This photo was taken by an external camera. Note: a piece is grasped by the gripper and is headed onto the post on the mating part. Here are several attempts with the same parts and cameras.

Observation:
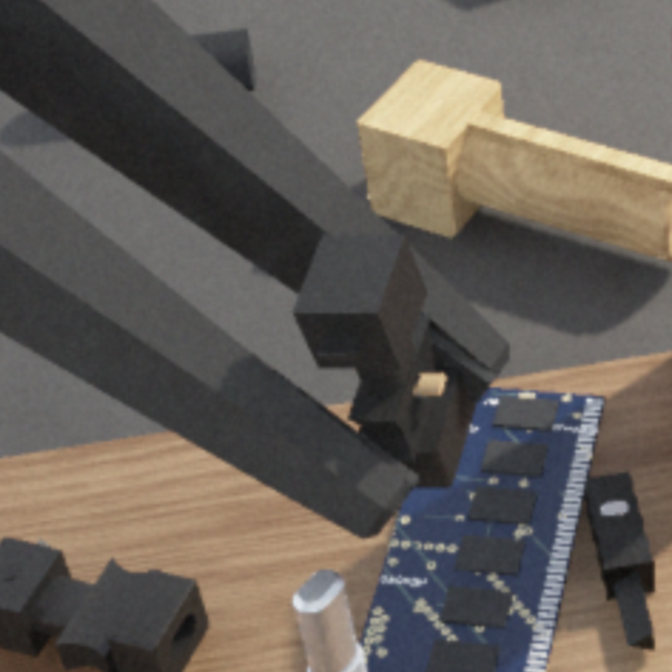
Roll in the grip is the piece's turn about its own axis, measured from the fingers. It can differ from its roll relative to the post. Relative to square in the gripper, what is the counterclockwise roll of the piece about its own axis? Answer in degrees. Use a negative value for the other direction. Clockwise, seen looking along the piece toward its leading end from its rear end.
19.9
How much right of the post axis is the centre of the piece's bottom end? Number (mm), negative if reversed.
22
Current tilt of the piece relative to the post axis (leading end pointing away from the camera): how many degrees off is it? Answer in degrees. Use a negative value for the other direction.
2.1
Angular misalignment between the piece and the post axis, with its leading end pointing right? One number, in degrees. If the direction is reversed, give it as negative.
9.6

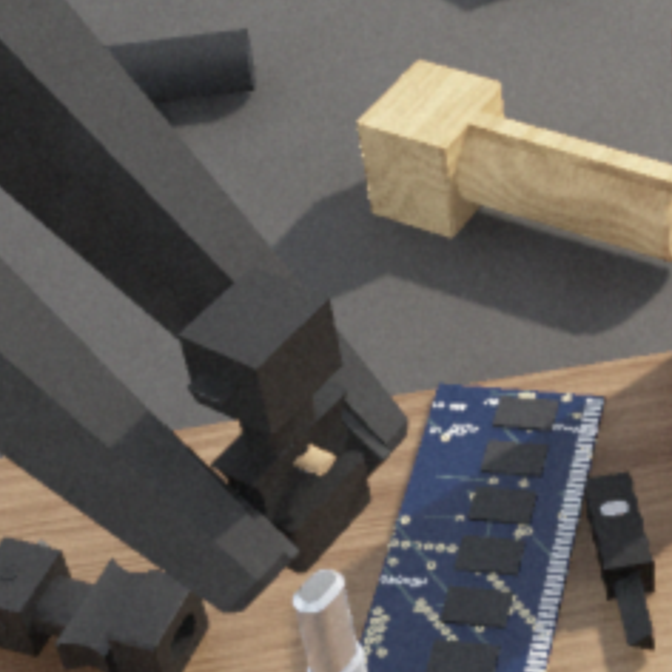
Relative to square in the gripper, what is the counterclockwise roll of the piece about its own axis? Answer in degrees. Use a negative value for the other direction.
0.0
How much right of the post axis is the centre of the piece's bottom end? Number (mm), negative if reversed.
0
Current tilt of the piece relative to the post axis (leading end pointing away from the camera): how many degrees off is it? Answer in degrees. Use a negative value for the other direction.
0.0
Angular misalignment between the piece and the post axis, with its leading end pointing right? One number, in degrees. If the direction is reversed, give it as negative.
0.0

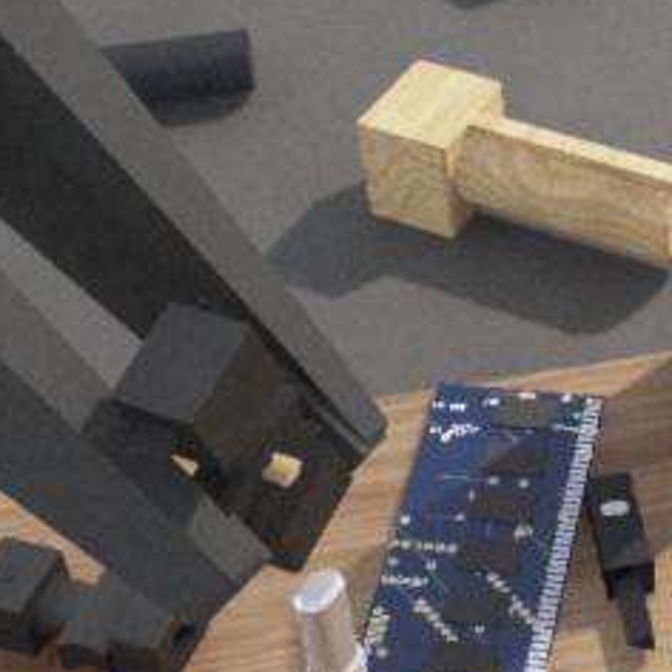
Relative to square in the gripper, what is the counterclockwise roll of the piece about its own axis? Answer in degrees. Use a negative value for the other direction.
-0.9
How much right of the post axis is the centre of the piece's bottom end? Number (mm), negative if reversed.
-2
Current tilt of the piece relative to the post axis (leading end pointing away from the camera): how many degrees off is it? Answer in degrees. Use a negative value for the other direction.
9.3
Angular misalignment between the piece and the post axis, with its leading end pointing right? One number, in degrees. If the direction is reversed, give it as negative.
12.5

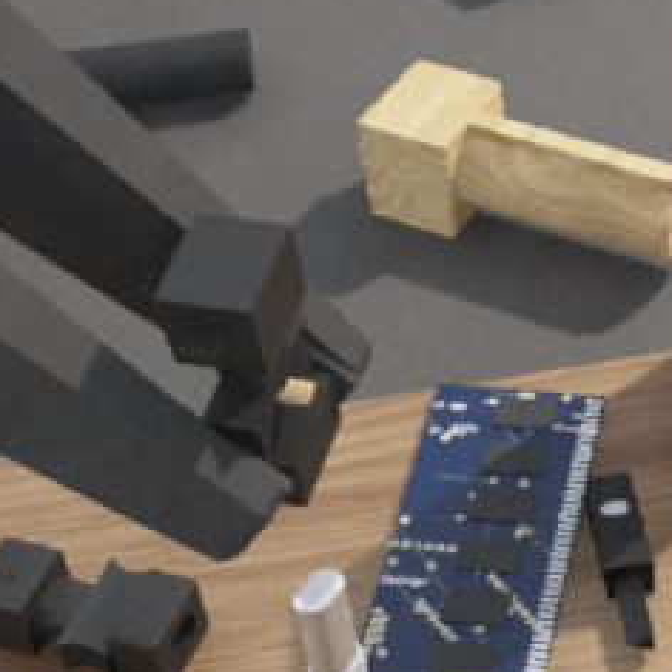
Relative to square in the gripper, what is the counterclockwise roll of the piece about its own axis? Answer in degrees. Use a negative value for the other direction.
6.5
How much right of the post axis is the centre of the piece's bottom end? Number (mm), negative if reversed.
-1
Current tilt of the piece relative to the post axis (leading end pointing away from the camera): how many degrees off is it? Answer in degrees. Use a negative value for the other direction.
5.0
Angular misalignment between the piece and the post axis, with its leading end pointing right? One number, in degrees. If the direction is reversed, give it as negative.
2.0

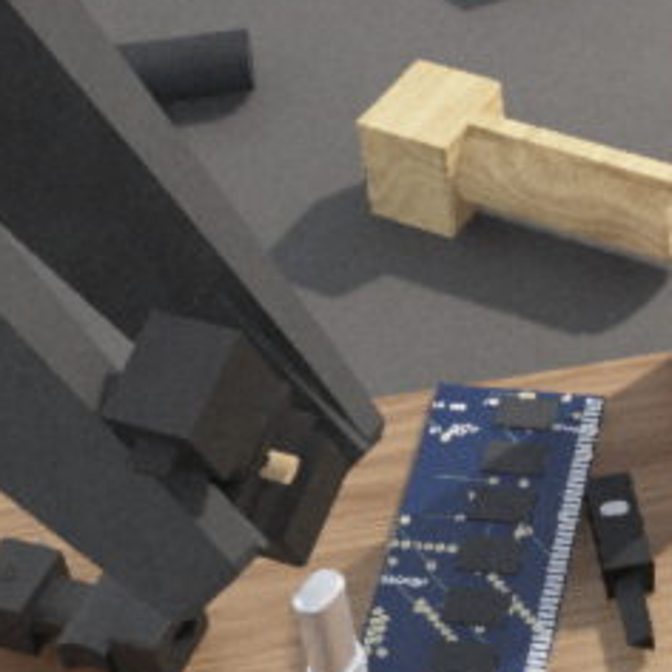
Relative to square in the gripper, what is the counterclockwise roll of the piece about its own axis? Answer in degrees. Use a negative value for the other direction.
-2.1
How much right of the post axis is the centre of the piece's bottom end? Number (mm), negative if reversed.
-2
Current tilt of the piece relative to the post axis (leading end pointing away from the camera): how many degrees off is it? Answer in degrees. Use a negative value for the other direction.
13.8
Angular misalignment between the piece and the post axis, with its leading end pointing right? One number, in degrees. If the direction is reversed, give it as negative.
14.7

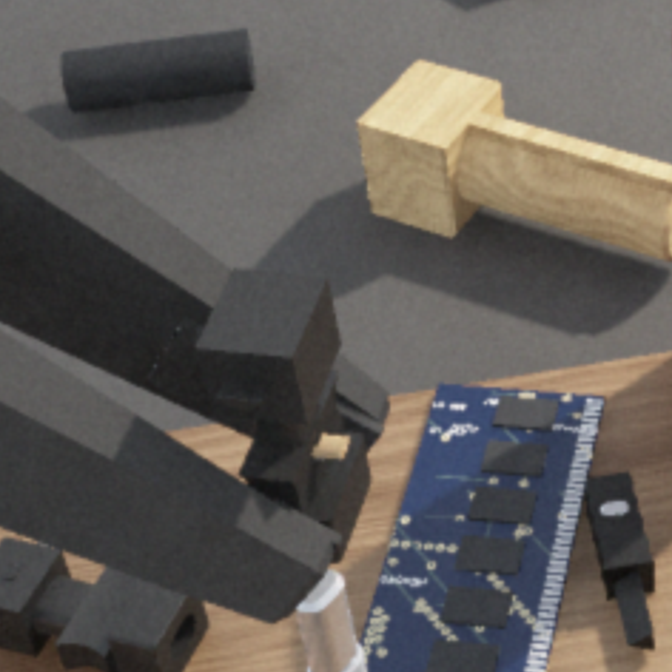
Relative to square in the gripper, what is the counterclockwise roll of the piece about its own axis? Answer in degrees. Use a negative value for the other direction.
0.0
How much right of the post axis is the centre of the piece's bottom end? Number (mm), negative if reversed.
2
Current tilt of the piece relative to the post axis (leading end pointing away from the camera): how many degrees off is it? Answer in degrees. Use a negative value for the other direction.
0.3
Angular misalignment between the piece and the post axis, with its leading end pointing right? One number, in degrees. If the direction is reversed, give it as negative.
0.6

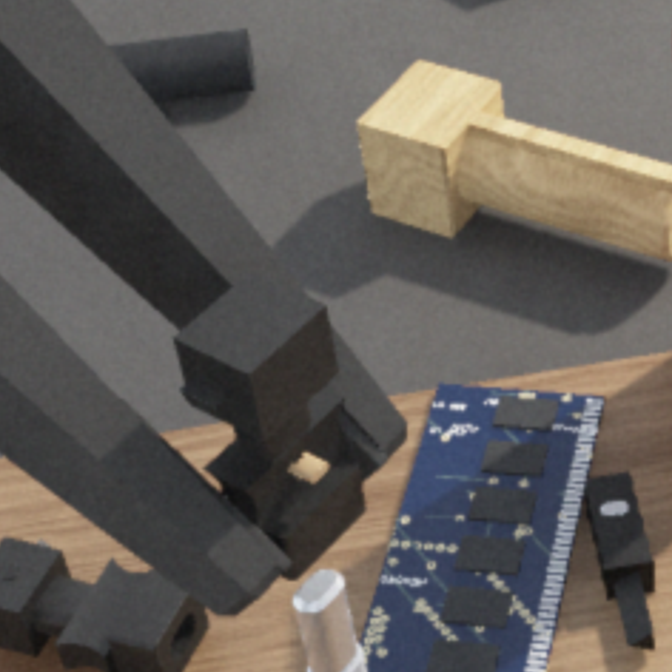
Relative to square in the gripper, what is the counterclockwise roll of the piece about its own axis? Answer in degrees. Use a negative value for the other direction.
0.9
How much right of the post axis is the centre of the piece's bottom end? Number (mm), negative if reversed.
-1
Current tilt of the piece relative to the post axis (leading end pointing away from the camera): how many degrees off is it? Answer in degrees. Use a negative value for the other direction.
-0.3
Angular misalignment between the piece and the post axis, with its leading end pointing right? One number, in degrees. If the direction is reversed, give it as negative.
-0.5
